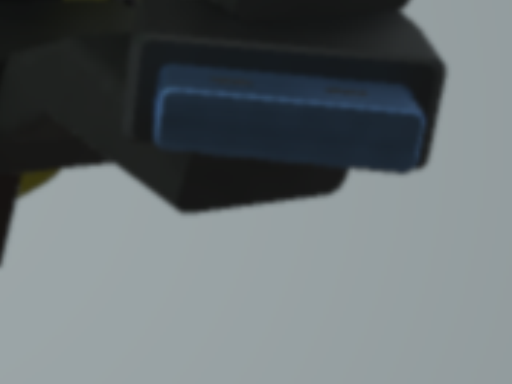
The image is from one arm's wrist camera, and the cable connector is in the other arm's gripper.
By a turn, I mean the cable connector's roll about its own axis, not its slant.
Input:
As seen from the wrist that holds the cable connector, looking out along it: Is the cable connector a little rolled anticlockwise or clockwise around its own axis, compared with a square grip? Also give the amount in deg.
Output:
clockwise, 8 degrees

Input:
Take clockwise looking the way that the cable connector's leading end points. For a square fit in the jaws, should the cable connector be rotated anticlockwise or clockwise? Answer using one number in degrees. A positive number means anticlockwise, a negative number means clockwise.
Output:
+8

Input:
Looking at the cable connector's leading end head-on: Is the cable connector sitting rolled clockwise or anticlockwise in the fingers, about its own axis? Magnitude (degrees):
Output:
anticlockwise, 8 degrees

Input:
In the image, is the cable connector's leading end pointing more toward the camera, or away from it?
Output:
toward
